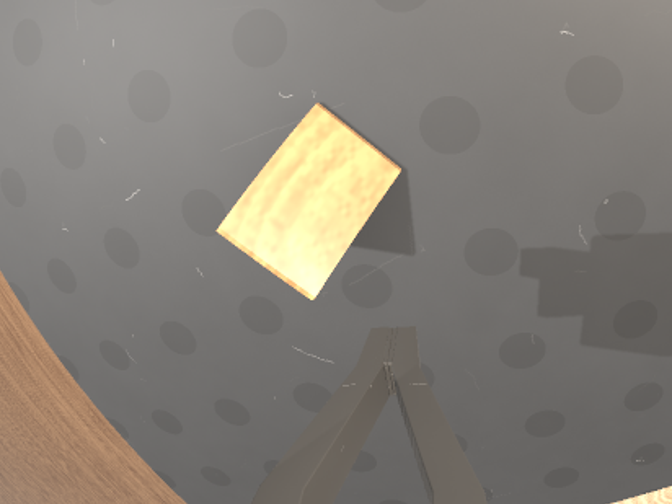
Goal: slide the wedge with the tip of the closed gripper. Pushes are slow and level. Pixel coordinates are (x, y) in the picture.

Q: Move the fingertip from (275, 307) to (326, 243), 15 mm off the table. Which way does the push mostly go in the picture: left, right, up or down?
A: up

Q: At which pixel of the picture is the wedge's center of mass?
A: (308, 202)

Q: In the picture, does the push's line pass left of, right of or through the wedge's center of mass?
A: Right of it

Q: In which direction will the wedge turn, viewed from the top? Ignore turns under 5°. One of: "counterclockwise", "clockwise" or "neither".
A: counterclockwise
